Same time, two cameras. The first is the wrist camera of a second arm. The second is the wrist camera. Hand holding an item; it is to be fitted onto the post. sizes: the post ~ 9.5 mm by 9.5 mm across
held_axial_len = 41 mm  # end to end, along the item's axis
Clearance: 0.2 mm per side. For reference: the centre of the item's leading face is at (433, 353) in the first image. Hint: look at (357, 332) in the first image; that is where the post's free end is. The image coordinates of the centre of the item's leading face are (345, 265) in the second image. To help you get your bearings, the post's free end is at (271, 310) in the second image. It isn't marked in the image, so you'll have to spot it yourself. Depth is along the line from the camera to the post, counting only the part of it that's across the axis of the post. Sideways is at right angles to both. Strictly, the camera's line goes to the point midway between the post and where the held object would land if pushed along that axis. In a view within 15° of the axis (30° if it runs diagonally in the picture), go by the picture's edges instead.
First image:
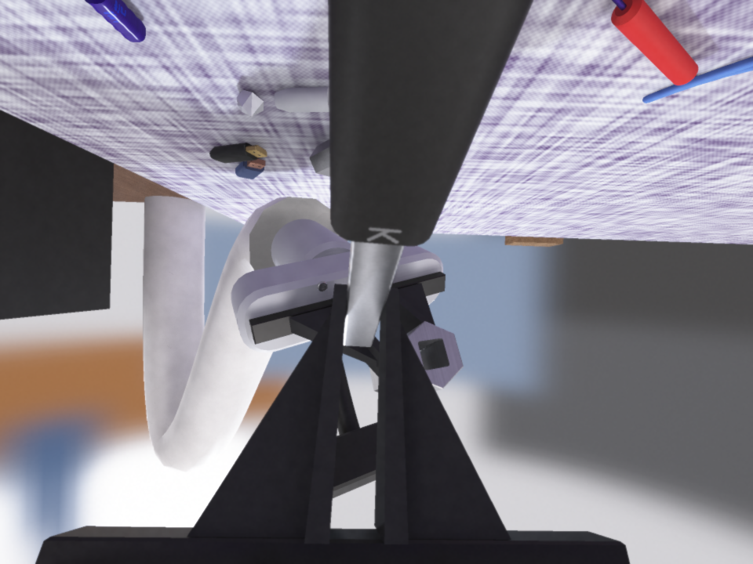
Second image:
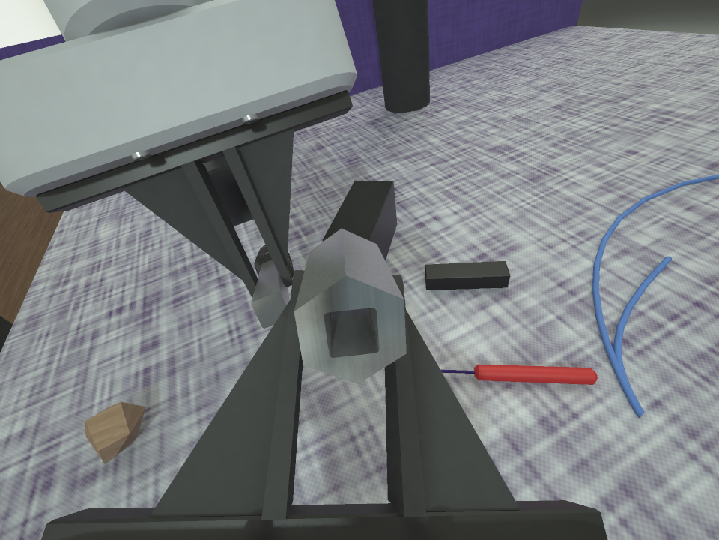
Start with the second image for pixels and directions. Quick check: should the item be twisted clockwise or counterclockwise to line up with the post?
counterclockwise
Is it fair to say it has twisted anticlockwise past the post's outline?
No
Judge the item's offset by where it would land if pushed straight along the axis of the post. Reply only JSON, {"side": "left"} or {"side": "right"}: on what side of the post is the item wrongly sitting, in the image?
{"side": "right"}
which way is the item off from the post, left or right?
right
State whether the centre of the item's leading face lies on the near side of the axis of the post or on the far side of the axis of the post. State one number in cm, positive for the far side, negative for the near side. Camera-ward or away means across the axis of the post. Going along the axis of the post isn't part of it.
-0.71
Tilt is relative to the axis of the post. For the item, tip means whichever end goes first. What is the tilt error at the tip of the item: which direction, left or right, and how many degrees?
Right, 11°
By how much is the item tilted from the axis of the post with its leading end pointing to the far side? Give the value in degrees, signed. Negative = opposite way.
-4
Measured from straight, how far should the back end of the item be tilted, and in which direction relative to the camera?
4°, toward the camera
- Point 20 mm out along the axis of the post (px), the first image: (354, 350)
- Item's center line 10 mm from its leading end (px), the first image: (421, 359)
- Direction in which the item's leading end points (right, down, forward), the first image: [0.30, -0.39, -0.87]
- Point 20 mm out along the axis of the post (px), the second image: (269, 335)
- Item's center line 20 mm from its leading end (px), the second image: (347, 290)
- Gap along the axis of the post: 0.32 cm
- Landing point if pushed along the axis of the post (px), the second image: (343, 263)
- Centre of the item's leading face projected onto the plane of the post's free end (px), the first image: (436, 351)
